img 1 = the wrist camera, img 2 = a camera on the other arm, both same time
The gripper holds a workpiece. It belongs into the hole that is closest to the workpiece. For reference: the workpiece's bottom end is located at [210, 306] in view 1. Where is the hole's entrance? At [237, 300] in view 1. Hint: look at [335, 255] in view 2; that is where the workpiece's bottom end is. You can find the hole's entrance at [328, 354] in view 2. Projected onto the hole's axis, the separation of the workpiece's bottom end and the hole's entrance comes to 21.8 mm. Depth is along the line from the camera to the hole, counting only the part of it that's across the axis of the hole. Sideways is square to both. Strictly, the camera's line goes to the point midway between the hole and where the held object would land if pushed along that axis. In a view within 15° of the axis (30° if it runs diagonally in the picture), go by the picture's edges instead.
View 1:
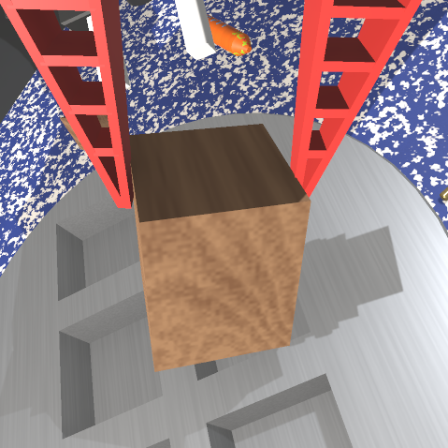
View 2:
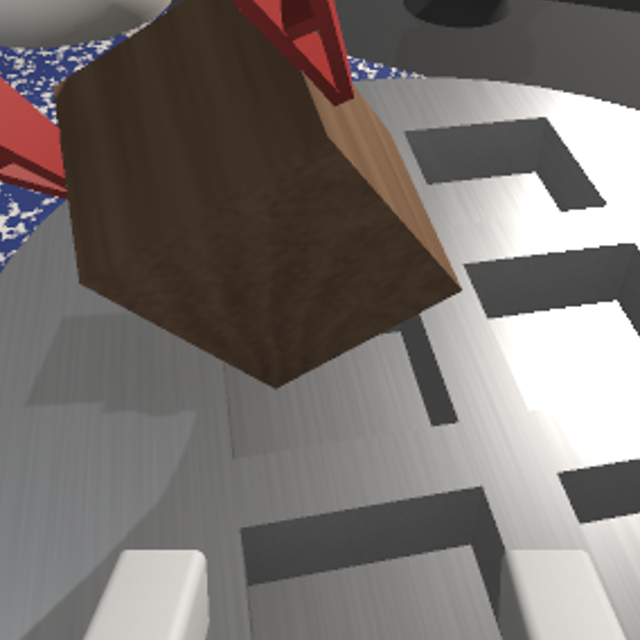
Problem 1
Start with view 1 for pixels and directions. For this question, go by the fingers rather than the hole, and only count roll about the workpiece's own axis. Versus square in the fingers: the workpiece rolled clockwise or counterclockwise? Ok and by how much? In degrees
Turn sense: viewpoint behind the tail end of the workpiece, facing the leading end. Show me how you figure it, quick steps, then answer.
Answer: Across its leading end, its midline runs from [147, 317] to [269, 296]
Square in the fingers, that would run from [147, 307] to [272, 306]
So it's rolled about 12° counterclockwise
So: 12° counterclockwise
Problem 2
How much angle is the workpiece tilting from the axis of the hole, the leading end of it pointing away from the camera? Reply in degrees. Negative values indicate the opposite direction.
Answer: +5
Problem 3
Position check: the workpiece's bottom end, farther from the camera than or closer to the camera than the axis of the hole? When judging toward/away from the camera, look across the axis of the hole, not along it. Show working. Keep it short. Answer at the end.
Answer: View 1: leading end at [210, 306], hole at [237, 300]
View 2: leading end at [335, 255], hole at [328, 354]
Let g be the gap along the axis, d the offset away from view 1's camera, and s the offset downward in view 1
s ≈ 8.0 mm
In view 1 it looks 6.2 mm out along the axis: 0.52 g + 0.85 d - 0.03 s = 6.2
In view 2 it looks 21.7 mm out along the axis: 0.66 g - 0.55 d + 0.51 s = 21.7
Solving: g = 21.9 mm, d = -5.8 mm
So: Closer
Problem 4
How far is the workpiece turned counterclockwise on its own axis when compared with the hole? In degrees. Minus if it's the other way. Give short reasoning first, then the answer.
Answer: Across its leading end, its midline runs from [147, 317] to [269, 296]
Matched to the hole, that would run from [147, 315] to [270, 298]
So it's rolled about 3° counterclockwise
So: +3
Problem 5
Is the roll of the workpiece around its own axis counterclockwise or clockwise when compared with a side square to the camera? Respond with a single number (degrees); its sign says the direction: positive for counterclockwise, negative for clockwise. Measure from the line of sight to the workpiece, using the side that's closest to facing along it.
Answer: +12
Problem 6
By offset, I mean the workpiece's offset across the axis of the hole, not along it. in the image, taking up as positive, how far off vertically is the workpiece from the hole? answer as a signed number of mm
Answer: -8.0 mm
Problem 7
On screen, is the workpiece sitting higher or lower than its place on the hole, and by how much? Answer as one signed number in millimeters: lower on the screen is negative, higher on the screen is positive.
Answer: -8.0 mm
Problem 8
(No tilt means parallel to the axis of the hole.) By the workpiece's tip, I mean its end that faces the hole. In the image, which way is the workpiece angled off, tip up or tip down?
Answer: Tip down
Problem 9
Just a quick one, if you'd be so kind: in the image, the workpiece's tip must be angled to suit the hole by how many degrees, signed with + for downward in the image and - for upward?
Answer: -33°
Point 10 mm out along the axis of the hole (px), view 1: [226, 292]
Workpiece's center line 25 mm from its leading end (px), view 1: [210, 255]
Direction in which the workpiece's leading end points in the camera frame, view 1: [-0.04, 0.81, 0.58]
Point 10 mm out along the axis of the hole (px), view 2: [327, 324]
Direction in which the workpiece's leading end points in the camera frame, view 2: [0.43, 0.42, 0.80]
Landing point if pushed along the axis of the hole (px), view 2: [335, 323]
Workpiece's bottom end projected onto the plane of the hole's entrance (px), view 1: [235, 324]
